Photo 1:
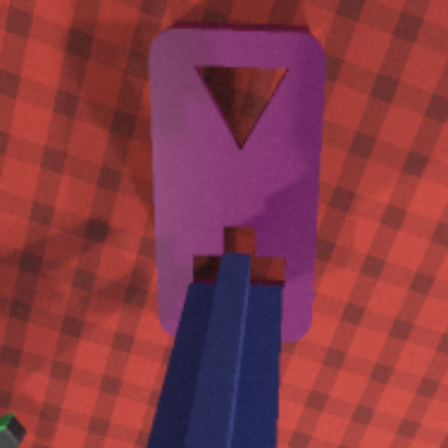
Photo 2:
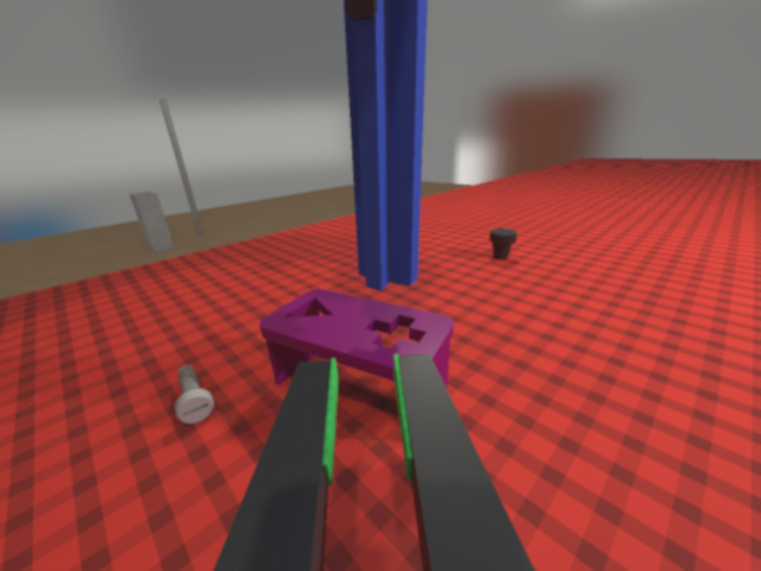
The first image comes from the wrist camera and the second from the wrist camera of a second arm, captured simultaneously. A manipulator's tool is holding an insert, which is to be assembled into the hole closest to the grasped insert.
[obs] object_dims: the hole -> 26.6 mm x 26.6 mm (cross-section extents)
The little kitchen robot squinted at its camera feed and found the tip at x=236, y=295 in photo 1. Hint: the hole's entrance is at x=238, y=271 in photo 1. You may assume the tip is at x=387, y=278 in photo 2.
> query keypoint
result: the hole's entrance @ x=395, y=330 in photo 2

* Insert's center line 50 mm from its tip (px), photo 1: x=221, y=394

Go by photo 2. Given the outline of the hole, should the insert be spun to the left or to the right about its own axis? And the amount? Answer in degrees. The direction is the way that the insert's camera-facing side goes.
0°

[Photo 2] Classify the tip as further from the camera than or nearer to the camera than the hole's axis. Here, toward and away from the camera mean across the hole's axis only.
Further

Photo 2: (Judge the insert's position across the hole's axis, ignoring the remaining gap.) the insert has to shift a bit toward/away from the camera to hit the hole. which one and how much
toward, 1.4 mm
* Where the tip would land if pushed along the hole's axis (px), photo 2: x=389, y=328

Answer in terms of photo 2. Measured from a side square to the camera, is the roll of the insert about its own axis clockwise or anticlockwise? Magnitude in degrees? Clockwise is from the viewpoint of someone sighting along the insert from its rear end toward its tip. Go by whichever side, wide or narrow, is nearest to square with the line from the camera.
Clockwise, 28°
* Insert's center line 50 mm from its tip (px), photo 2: x=386, y=150
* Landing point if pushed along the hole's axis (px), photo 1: x=239, y=262
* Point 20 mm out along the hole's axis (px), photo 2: x=393, y=289

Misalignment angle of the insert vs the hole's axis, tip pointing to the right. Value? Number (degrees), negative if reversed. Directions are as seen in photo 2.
-2

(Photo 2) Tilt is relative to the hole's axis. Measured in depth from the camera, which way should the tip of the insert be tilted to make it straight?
Toward the camera
